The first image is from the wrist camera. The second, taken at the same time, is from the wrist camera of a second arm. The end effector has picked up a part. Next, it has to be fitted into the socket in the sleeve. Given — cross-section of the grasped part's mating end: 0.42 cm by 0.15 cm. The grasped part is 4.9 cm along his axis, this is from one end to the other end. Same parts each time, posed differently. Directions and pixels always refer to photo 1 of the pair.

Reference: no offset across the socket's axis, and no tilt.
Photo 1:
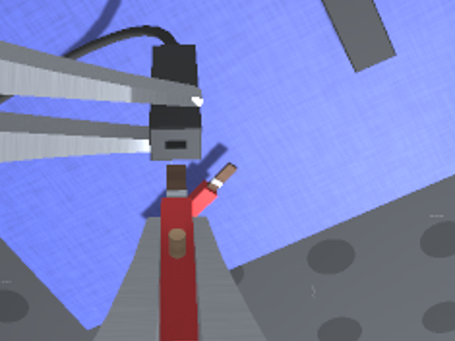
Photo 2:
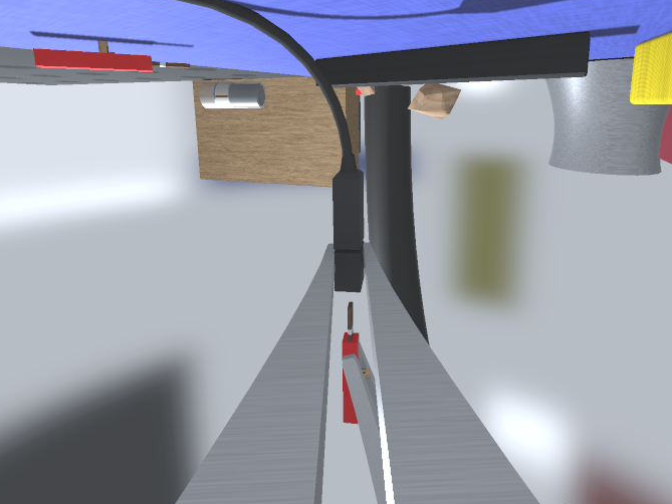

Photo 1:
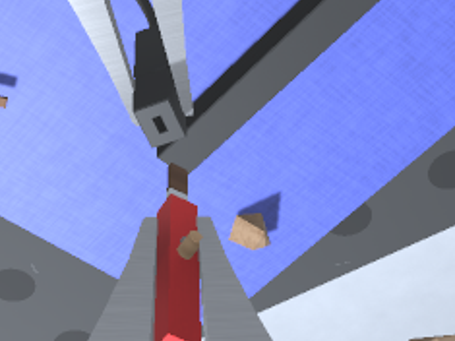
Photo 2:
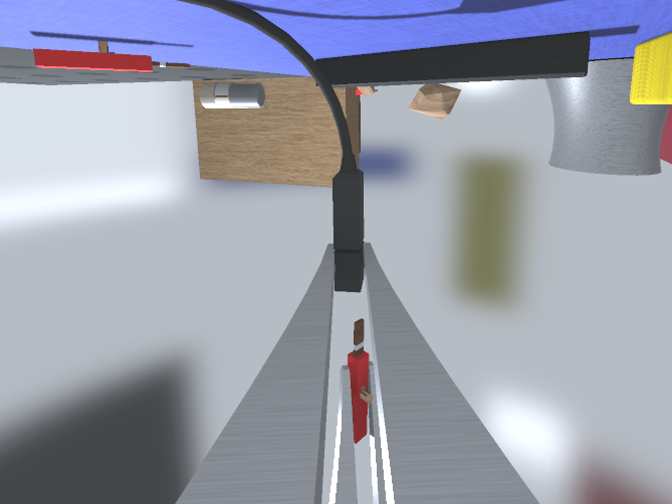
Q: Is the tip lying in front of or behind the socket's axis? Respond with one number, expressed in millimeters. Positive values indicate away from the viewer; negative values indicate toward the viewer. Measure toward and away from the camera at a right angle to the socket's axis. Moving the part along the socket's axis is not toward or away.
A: +0.8
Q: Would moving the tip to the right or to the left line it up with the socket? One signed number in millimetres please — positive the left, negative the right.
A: +3.6
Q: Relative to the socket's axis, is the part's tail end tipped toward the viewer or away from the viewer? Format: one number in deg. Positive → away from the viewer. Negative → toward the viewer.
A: -2
